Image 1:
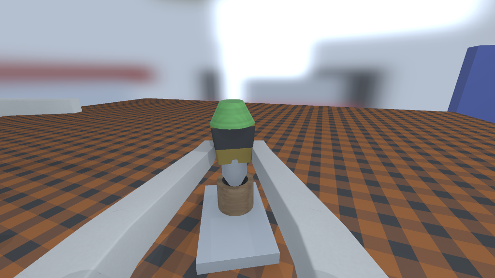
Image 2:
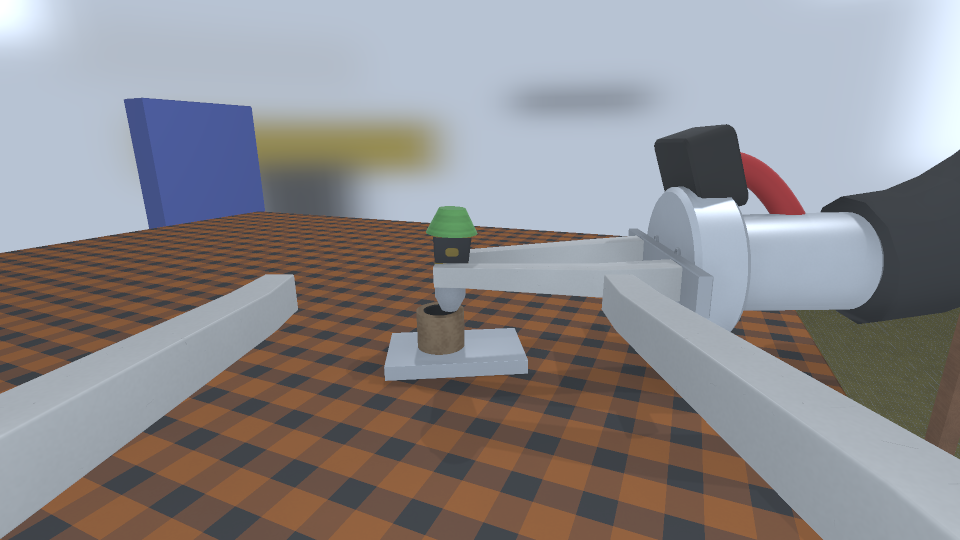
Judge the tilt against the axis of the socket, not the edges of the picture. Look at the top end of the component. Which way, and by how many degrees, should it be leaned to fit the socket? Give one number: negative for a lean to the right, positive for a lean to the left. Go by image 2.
+3°
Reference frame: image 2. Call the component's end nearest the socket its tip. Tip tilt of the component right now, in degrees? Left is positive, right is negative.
+3°
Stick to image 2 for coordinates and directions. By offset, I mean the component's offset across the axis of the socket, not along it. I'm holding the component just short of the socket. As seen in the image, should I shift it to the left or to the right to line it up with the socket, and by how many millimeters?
To the left, 5 mm
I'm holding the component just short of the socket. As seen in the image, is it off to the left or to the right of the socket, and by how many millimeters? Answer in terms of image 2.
To the right, 5 mm
